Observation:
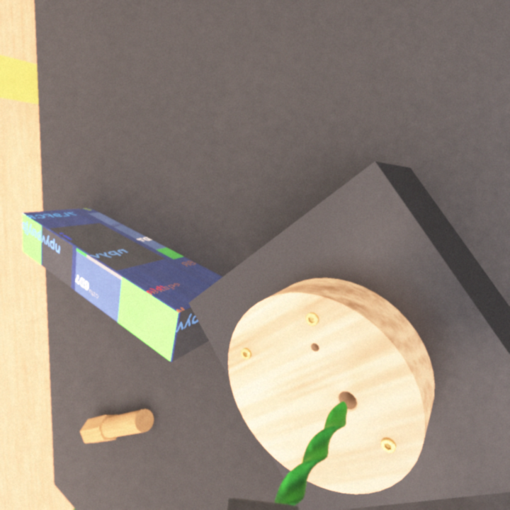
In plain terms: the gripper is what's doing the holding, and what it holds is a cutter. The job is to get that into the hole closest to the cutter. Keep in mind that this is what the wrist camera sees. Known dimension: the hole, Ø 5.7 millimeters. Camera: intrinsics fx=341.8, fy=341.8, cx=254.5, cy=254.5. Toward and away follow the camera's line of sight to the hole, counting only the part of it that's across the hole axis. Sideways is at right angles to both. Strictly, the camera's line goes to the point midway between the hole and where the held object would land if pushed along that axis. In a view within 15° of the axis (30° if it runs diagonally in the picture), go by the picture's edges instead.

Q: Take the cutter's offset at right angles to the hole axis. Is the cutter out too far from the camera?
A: No

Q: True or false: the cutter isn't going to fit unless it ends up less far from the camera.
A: False
